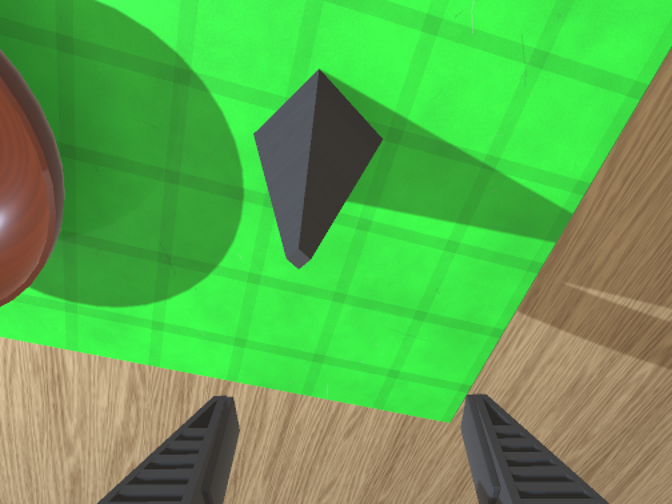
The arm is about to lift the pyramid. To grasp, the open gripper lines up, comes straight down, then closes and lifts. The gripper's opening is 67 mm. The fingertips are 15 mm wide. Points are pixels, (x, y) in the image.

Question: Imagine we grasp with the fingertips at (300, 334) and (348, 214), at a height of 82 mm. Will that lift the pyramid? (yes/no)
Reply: no
